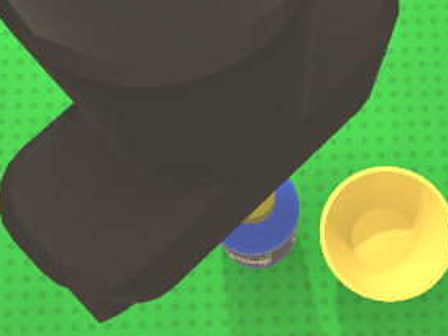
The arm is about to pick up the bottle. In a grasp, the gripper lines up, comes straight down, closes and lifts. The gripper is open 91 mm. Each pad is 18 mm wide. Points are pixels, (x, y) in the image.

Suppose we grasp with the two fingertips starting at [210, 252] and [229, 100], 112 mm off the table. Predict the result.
A finger catches its edge, and pushes it aside.
